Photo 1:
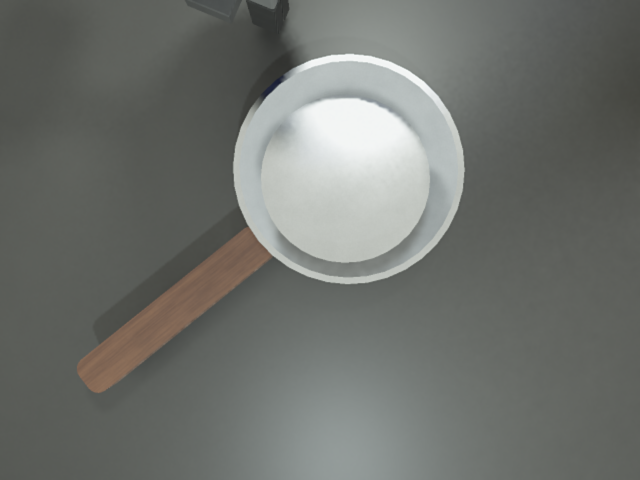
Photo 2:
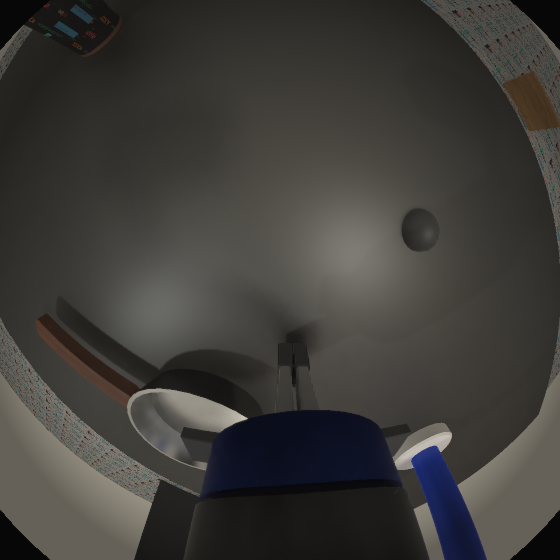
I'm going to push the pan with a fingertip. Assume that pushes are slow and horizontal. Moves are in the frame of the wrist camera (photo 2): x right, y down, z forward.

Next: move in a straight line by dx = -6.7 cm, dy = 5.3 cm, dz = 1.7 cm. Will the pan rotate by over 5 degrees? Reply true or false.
false
